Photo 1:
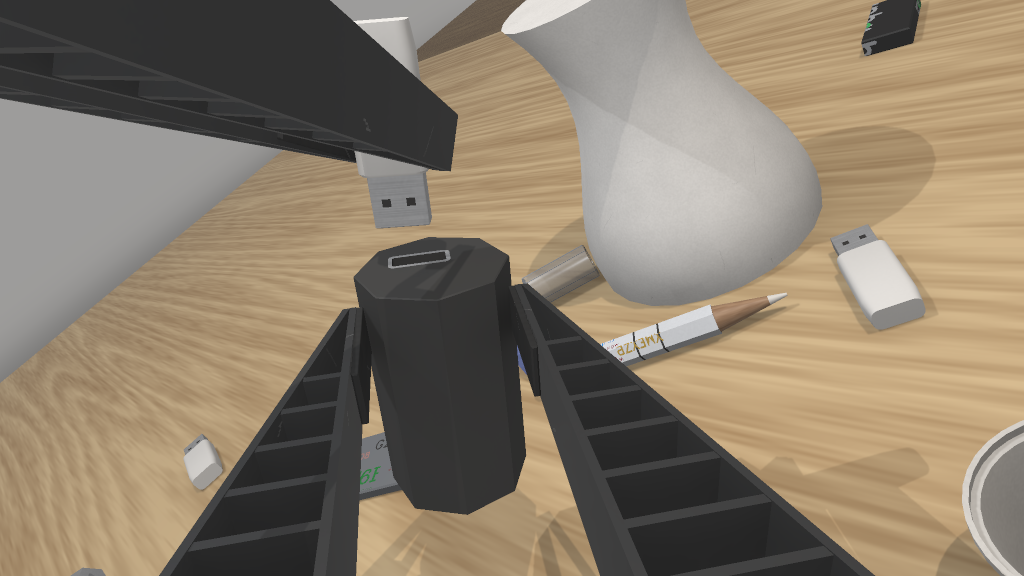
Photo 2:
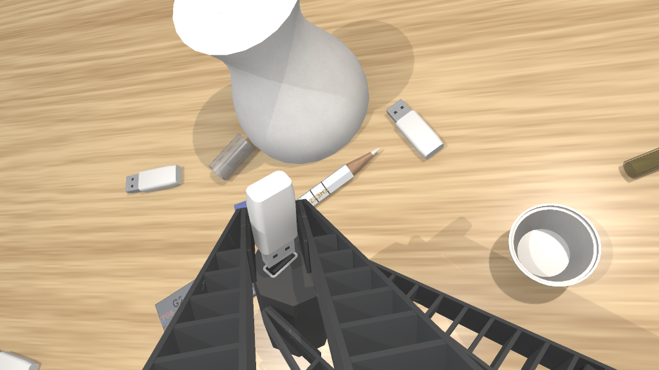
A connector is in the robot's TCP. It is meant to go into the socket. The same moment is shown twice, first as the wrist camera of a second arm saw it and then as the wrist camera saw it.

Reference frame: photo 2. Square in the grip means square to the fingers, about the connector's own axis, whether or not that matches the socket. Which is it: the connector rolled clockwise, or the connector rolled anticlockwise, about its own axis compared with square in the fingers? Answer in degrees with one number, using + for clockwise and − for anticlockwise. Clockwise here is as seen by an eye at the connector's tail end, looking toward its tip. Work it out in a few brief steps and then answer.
Across its tip, its midline runs from (265, 264) to (291, 247)
Square in the fingers, that would run from (263, 258) to (294, 253)
So it's rolled about 27° anticlockwise
Final answer: -27
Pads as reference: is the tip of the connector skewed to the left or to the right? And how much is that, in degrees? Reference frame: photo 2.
0°
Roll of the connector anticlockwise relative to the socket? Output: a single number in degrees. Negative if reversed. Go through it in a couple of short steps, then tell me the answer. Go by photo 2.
Across its tip, its midline runs from (265, 264) to (291, 247)
Matched to the socket, that would run from (267, 266) to (290, 245)
So it's rolled about 10° clockwise
Final answer: -10
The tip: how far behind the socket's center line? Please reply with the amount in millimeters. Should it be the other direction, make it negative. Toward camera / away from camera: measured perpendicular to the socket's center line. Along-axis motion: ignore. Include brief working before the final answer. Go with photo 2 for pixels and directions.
Photo 2: tip at (279, 255), socket at (280, 261)
Photo 1: tip at (404, 223), socket at (419, 259)
Let g be the gap along the axis, d the offset away from photo 2's camera, and s the offset to the right in photo 2
s ≈ -0.3 mm
In photo 2 it looks 2.3 mm out along the axis: 0.5 g + 0.87 d = 2.3
In photo 1 it looks 8.2 mm out along the axis: 0.92 g + 0.31 d - 0.24 s = 8.2
Solving: g = 9.9 mm, d = -3.0 mm
Final answer: -3.0
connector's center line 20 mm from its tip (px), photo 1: (390, 133)
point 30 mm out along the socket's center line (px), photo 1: (399, 129)
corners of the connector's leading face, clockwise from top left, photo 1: (379, 221), (432, 218), (430, 225), (375, 229)
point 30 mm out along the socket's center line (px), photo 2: (274, 219)
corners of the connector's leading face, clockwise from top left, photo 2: (262, 260), (288, 243), (295, 251), (268, 268)
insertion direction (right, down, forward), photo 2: [-0.02, 0.63, 0.77]
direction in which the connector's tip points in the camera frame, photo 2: [-0.02, 0.63, 0.77]
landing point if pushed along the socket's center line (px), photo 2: (280, 268)
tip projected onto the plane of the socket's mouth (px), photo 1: (410, 263)
